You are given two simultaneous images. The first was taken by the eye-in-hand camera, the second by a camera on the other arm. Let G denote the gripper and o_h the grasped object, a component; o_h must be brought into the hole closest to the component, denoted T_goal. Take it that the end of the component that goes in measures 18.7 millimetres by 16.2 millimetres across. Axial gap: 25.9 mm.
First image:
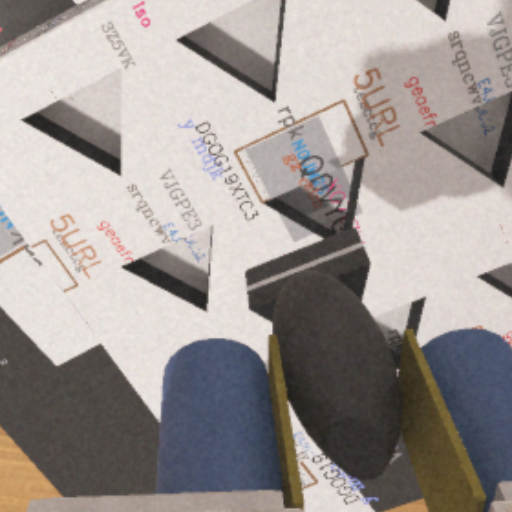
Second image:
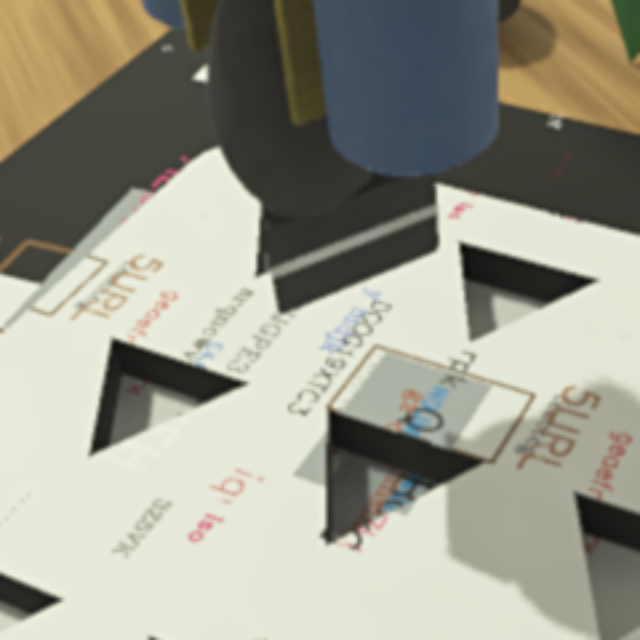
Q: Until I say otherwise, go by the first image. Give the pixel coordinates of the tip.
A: (311, 273)
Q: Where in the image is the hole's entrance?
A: (325, 205)
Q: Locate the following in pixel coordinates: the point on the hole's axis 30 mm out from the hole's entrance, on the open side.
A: (357, 295)
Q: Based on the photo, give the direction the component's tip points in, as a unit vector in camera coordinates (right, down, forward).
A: [-0.01, -0.46, 0.89]
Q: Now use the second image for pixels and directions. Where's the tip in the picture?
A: (336, 257)
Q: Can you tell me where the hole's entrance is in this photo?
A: (379, 469)
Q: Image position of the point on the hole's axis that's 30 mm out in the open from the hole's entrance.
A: (355, 263)
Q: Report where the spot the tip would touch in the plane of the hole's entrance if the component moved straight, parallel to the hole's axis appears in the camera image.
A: (358, 431)
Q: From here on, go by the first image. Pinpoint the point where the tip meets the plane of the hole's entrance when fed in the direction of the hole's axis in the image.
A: (291, 198)
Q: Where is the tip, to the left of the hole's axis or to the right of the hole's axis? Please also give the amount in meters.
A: 0.0058 m left
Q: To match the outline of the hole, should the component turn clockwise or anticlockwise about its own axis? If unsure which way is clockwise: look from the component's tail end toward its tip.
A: Anticlockwise
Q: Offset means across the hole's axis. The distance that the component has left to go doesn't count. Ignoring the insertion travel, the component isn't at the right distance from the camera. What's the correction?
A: Move it farther from the camera.
